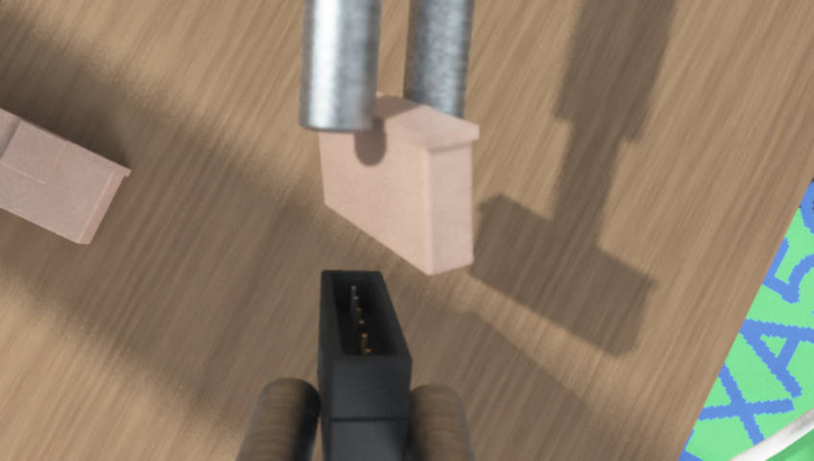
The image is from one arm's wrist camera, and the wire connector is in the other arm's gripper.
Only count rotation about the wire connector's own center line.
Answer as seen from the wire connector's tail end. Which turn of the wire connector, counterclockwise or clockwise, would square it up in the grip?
Counterclockwise
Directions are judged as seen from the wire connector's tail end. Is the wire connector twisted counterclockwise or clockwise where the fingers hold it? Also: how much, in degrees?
Clockwise, 24 deg
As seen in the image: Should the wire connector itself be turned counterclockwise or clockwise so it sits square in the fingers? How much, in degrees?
Counterclockwise, 24 deg
